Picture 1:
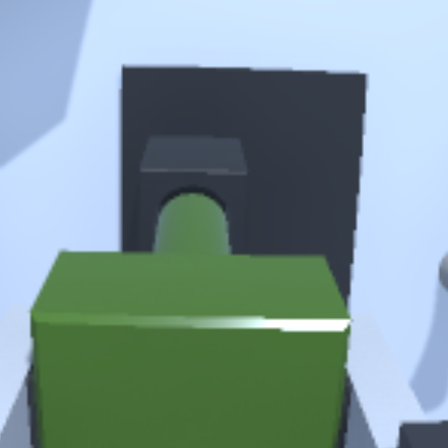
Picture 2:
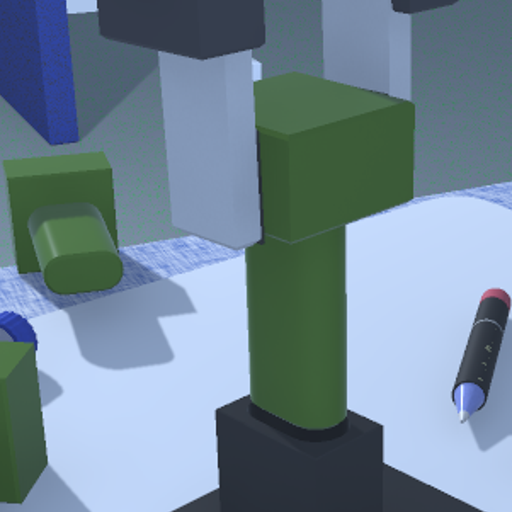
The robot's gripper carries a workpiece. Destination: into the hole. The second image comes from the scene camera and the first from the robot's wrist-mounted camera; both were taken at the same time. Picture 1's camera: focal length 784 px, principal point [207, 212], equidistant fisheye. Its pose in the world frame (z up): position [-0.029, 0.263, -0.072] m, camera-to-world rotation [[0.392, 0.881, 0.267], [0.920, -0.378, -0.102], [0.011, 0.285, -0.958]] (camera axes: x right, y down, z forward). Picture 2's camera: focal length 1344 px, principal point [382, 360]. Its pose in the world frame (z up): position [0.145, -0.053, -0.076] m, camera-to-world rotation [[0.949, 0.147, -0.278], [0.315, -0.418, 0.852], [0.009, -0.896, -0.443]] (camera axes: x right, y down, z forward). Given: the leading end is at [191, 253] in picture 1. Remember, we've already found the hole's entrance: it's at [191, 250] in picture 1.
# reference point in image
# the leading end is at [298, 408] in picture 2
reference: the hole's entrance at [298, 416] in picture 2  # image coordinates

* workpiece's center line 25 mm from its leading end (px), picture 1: [190, 295]
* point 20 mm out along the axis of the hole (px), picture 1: [191, 281]
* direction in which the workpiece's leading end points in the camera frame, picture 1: [-0.01, -0.29, 0.96]
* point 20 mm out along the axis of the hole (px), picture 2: [297, 348]
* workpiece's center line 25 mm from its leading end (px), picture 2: [296, 322]
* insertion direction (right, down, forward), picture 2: [-0.01, 0.90, 0.44]
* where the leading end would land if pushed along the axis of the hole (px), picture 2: [298, 416]
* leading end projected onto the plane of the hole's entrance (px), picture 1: [191, 250]
